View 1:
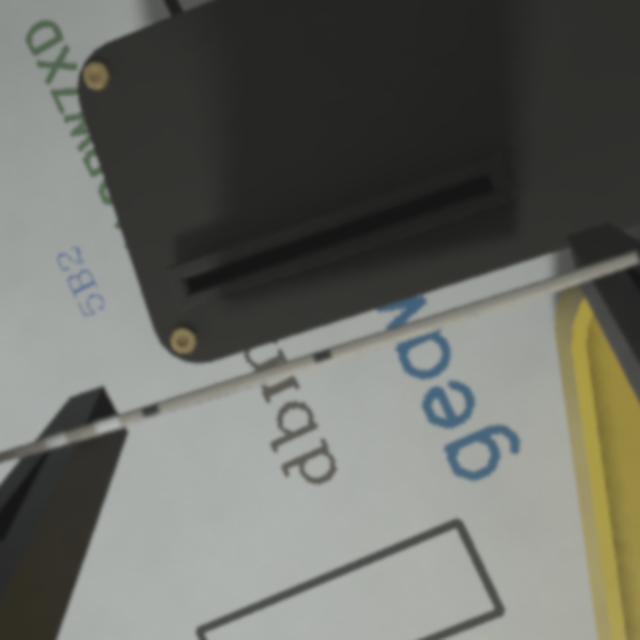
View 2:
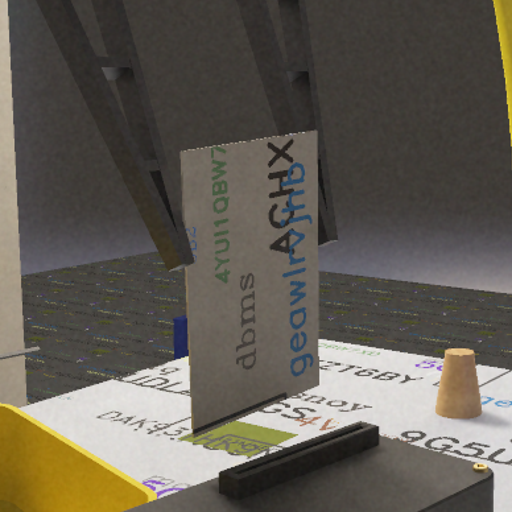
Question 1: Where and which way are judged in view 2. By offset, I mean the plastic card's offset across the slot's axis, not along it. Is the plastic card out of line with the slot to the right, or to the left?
left
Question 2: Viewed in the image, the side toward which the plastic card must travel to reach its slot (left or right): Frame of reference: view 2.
Right
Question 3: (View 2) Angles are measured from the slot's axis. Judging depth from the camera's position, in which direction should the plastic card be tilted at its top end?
Away from the camera's position
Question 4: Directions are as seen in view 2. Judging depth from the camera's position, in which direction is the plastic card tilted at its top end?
Toward the camera's position
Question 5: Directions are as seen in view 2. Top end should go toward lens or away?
away
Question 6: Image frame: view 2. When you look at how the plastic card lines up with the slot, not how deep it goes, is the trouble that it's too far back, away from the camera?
Yes
